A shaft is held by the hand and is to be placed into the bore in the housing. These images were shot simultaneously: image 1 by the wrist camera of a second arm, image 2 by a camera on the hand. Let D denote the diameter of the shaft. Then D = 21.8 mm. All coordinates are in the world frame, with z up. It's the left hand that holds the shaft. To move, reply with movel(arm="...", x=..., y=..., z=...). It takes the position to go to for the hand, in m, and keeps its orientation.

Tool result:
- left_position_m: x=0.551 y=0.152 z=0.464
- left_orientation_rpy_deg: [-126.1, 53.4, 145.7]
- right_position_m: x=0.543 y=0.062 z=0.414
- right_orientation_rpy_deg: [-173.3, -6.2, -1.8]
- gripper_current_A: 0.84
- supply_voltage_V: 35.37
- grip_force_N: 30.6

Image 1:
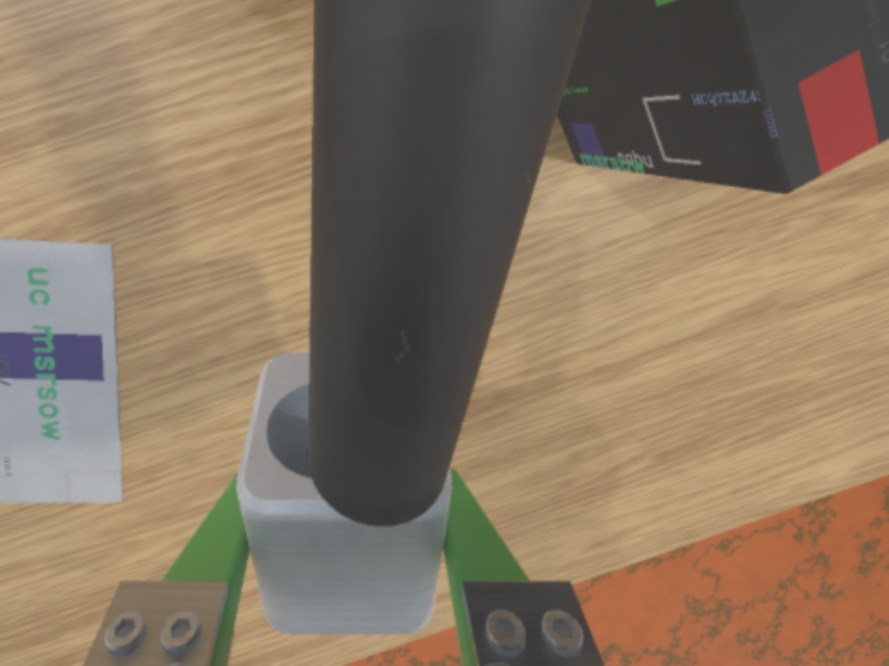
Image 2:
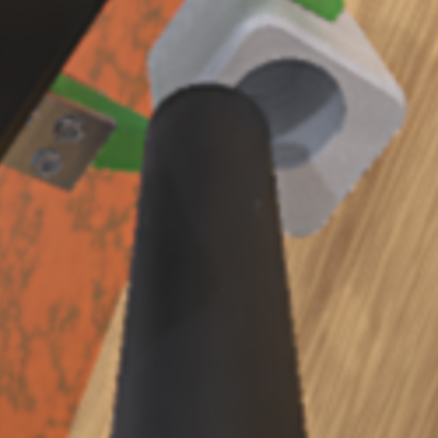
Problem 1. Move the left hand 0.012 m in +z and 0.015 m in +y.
movel(arm="left", x=0.551, y=0.167, z=0.476)
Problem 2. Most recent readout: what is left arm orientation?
[-126.1, 53.4, 145.7]
